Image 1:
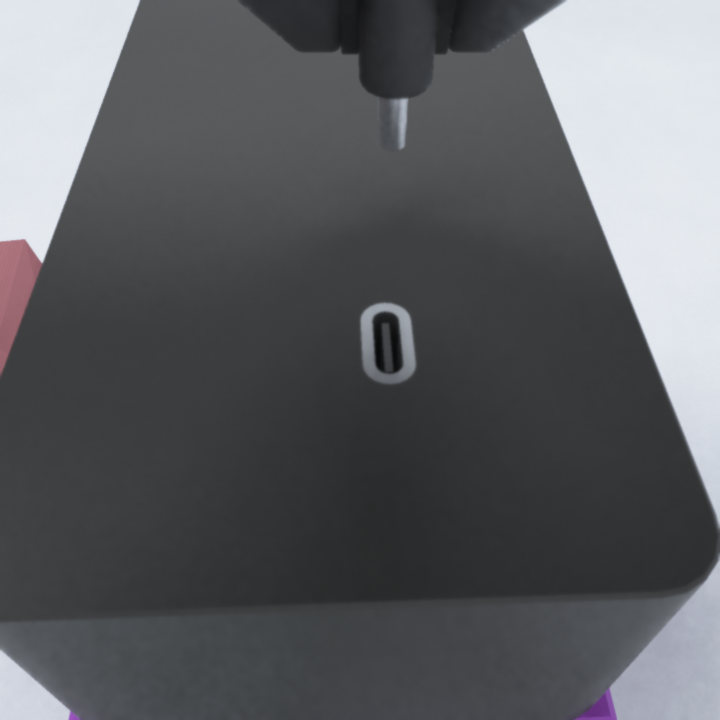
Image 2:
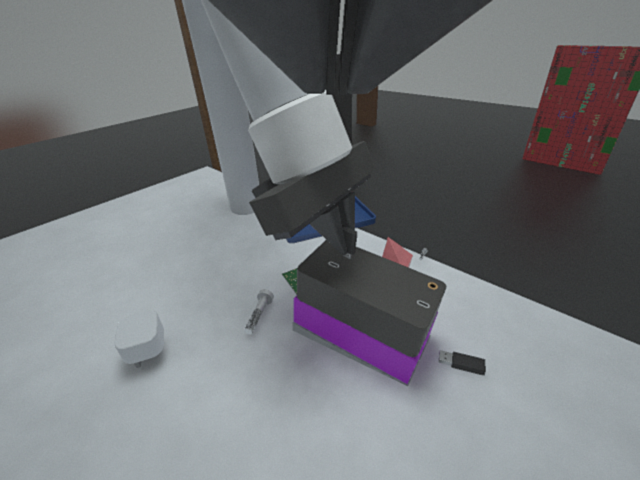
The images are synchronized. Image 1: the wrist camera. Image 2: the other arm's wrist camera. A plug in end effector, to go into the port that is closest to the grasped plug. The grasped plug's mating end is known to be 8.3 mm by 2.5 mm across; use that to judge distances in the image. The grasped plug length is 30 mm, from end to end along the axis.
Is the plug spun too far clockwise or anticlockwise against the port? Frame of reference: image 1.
clockwise
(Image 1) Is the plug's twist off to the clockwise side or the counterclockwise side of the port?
clockwise
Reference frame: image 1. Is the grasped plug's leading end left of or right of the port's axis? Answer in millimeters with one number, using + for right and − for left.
0
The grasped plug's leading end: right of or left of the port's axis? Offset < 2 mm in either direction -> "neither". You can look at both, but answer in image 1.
neither
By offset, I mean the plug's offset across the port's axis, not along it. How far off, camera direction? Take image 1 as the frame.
13 mm too far from the camera.
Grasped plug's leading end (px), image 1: (391, 128)
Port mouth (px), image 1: (387, 341)
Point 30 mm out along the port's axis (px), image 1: (399, 60)
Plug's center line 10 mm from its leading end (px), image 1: (395, 24)
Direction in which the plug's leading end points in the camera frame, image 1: [0.00, 0.65, 0.76]
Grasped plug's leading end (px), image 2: (346, 256)
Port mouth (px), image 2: (333, 264)
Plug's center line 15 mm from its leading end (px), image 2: (348, 243)
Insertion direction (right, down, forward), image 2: [-0.04, 0.80, 0.60]
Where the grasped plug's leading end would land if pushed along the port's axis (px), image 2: (345, 270)
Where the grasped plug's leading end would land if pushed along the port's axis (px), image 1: (386, 257)
